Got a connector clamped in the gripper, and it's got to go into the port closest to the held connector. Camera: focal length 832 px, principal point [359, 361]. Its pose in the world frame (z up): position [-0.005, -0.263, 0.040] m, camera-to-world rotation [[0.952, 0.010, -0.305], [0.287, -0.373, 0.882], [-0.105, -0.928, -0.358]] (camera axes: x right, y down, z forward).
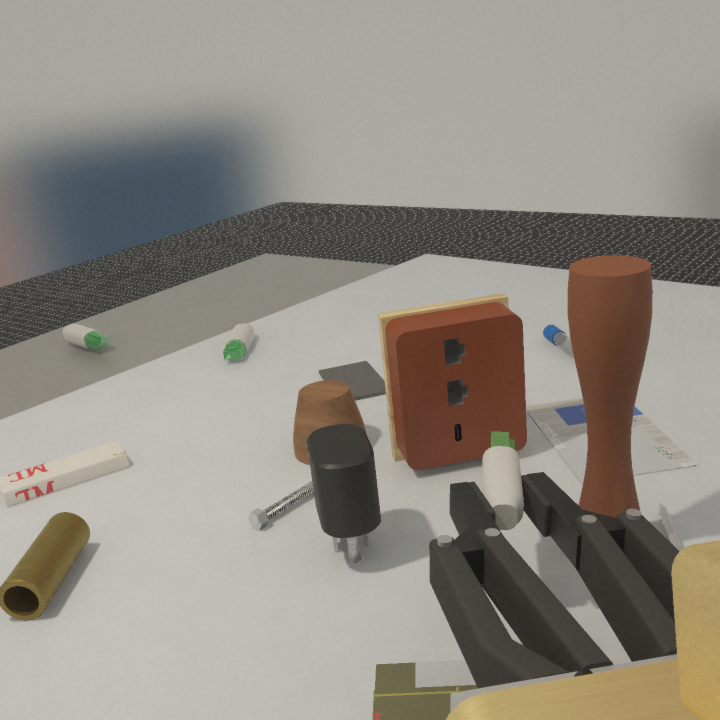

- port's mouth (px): [455, 392]
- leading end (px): [499, 444]
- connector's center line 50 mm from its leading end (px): [503, 513]
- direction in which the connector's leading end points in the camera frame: [0.13, -0.37, 0.92]
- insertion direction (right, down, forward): [-0.19, -0.33, 0.92]
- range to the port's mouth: 38.2 cm
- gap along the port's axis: 57.9 mm
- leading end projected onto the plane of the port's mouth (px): [455, 390]
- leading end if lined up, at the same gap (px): [499, 447]
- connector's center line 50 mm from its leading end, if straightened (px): [552, 508]
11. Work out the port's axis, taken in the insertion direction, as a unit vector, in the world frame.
[-0.47, 0.88, 0.00]
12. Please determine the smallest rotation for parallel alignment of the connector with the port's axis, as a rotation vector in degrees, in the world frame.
[0, 0, 19]
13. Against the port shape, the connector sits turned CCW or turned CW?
CW
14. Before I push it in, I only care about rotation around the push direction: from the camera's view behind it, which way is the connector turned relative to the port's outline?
Clockwise
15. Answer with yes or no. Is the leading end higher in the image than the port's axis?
yes
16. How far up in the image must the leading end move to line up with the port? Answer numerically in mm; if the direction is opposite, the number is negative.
-1.2
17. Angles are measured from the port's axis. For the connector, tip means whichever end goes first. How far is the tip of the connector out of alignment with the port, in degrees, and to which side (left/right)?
18.7 degrees, right
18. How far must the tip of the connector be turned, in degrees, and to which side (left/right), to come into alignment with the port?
18.7 degrees, left
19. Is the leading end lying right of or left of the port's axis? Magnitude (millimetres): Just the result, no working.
left, 0.1 mm
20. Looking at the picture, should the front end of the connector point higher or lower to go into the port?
lower
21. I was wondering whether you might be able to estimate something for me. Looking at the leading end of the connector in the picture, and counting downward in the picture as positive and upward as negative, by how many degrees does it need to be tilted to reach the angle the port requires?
+2.0°
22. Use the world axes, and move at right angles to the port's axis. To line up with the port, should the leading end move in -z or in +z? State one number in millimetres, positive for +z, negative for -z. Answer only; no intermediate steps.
-1.2
